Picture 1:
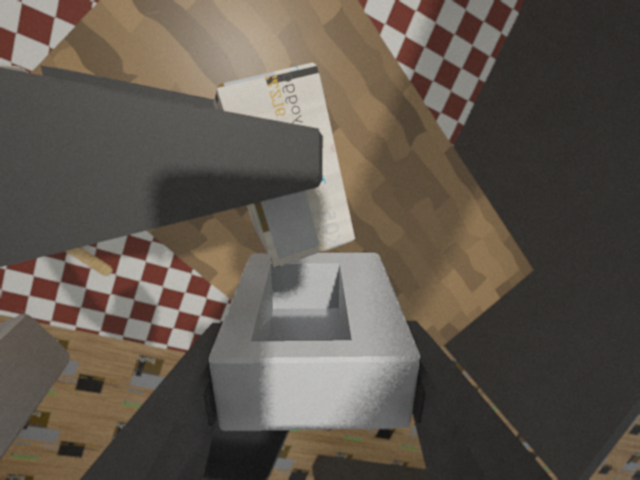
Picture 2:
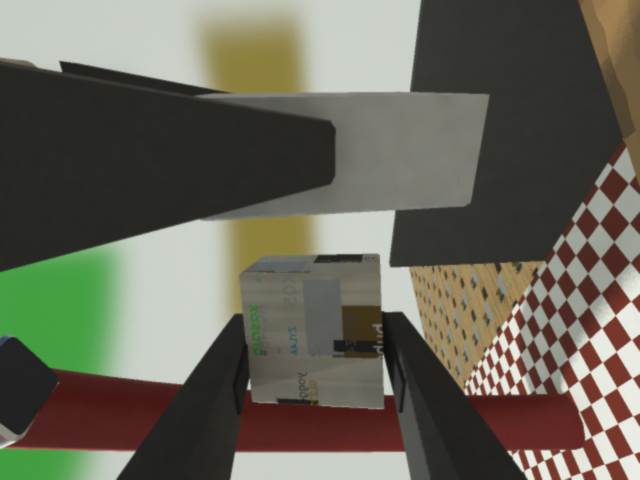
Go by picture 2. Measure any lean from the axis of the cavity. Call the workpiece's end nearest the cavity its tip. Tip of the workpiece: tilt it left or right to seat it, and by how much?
Right by 3°

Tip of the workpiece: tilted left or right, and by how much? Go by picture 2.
Left by 3°

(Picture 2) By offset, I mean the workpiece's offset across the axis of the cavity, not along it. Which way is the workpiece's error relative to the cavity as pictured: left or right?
Left

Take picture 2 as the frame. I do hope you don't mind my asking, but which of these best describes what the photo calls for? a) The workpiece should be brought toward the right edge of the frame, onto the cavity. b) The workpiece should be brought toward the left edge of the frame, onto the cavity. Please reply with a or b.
a

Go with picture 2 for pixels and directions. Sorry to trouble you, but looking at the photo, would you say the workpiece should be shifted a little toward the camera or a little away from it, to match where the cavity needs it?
away

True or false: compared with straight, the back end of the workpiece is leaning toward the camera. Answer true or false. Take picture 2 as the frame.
true

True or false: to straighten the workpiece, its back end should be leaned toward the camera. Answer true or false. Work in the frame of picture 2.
false
